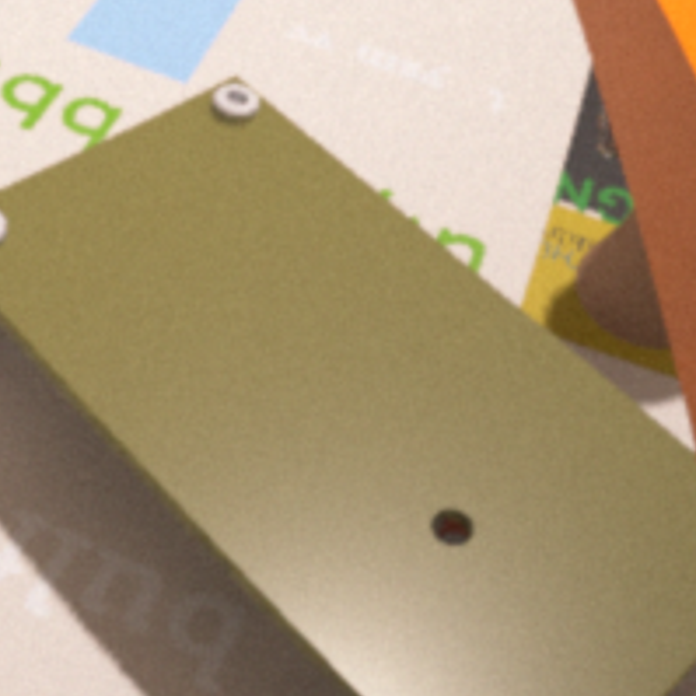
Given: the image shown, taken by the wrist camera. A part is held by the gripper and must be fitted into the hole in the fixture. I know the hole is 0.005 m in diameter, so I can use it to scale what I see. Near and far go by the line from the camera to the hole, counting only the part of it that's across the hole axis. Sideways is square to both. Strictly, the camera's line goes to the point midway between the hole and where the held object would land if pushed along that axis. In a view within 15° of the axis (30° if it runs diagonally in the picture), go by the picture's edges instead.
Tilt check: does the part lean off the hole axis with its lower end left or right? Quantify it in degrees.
Hard to tell from this view: probably between 13° left and 23° right. I'd look again from closer, or from another side.
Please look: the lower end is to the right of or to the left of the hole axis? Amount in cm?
0.17 cm left
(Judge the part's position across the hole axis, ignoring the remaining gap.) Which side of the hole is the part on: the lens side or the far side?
the lens side
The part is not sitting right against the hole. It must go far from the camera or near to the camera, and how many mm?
Far from the camera, by 4.0 mm.
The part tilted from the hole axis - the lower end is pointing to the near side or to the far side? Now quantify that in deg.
Unclear from this view: probably between 20° to the near side and 17° to the far side. I'd look again from closer, or from another side.
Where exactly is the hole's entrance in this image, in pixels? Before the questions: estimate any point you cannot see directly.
(452, 527)
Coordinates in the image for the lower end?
(620, 149)
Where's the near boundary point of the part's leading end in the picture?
(614, 158)
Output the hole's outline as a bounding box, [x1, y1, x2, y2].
[431, 508, 474, 546]
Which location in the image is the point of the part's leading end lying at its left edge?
(597, 146)
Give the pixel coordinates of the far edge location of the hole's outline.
(461, 511)
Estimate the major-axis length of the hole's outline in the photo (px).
44
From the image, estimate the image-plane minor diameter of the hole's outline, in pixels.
37
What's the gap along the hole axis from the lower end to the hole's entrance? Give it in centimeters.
5.92 cm
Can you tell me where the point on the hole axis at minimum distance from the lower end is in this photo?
(651, 129)
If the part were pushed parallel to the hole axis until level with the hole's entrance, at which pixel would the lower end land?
(424, 546)
